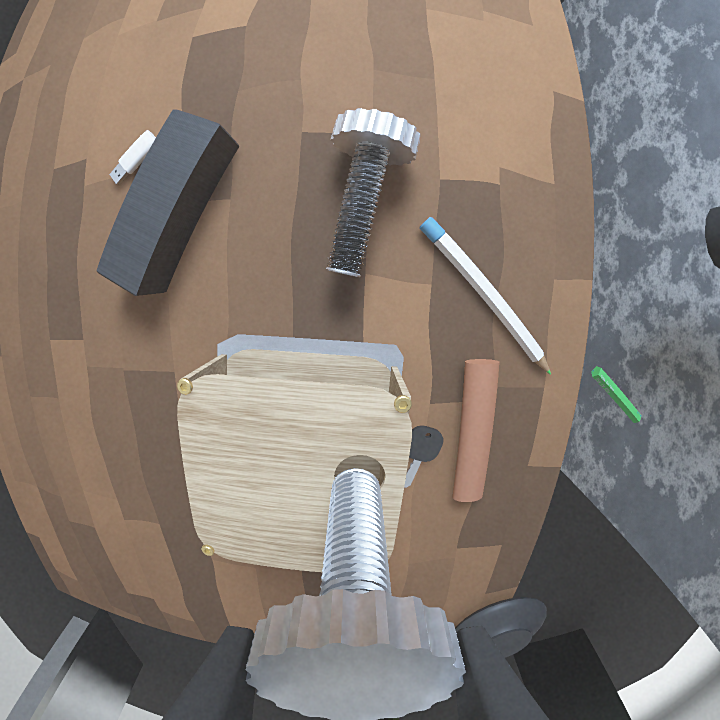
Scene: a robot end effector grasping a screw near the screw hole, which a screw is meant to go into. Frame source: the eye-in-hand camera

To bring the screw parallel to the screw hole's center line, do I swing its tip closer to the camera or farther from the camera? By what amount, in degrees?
0.2° farther
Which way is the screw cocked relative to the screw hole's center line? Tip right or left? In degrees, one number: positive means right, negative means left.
+0.1
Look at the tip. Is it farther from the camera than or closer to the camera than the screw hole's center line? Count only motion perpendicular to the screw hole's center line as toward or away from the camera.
Farther
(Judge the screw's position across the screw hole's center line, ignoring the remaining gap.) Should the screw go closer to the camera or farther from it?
Closer
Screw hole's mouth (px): (359, 477)
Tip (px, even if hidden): (355, 487)
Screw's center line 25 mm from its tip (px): (355, 527)
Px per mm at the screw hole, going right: 2.4
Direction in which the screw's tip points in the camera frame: [0.00, -0.24, 0.97]
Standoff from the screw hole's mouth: 5.4 mm
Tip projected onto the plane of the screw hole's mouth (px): (355, 480)
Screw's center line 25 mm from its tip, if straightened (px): (355, 526)
